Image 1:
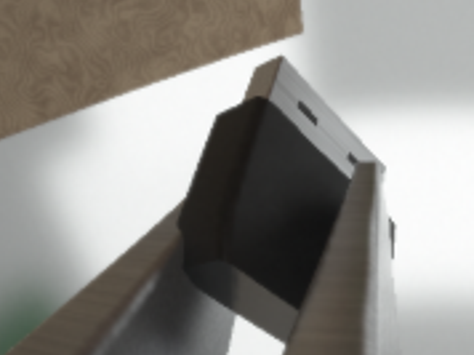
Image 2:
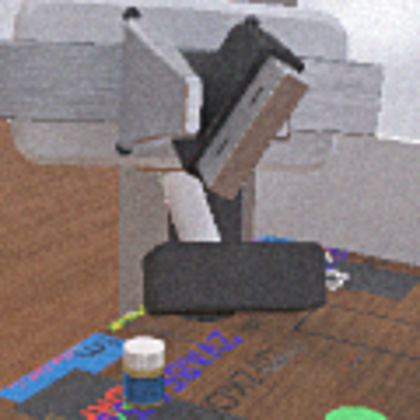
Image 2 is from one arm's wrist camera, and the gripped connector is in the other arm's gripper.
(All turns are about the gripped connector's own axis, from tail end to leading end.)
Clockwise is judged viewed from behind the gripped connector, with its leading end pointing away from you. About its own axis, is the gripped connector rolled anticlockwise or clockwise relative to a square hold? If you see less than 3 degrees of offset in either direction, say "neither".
anticlockwise
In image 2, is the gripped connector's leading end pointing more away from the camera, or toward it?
toward
